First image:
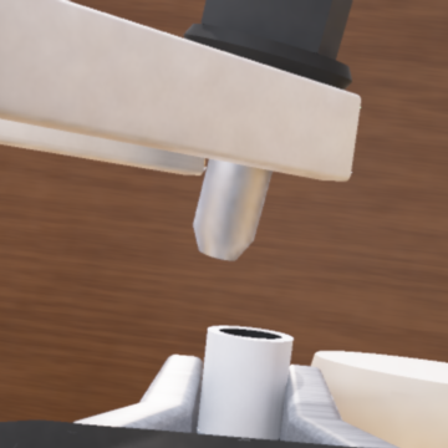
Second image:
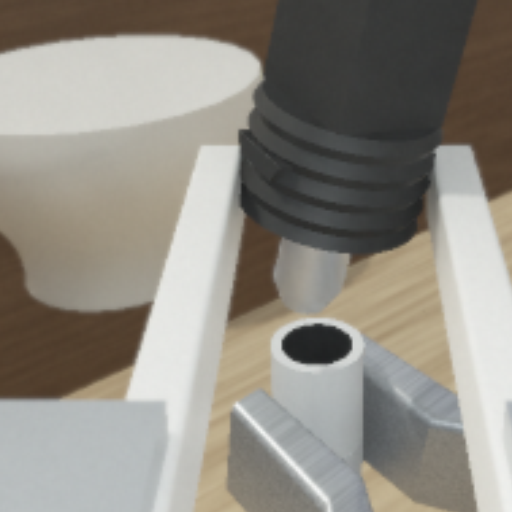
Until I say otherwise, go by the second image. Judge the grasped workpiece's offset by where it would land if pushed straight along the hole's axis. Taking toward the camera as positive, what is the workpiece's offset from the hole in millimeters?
7.4 mm

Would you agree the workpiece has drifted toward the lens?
Yes

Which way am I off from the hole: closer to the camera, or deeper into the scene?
Closer to the camera.

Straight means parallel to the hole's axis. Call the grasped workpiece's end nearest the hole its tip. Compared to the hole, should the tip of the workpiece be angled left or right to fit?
Right.

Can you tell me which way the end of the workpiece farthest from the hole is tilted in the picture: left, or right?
Right

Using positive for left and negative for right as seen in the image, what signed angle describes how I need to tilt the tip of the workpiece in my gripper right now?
-12°

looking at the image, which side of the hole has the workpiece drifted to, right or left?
left

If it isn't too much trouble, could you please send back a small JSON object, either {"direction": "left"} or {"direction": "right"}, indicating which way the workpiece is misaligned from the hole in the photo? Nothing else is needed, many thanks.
{"direction": "left"}

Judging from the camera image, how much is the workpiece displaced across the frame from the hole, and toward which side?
2.0 mm toward the left
